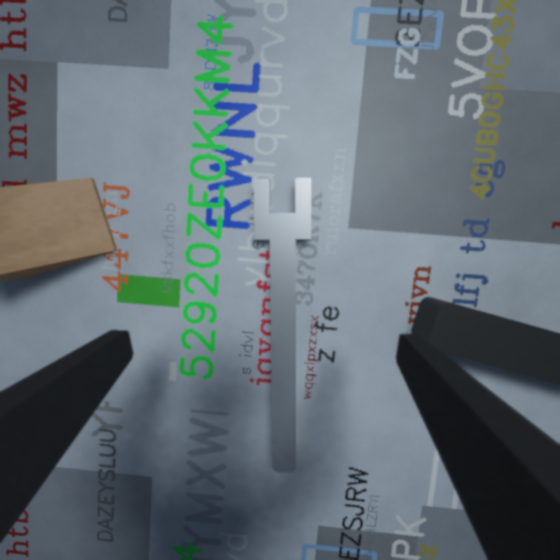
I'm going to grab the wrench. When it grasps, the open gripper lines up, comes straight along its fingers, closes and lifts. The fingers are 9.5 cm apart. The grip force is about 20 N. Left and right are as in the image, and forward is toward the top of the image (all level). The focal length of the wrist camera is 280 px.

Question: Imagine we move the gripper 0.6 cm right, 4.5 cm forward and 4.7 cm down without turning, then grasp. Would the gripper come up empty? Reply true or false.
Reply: true
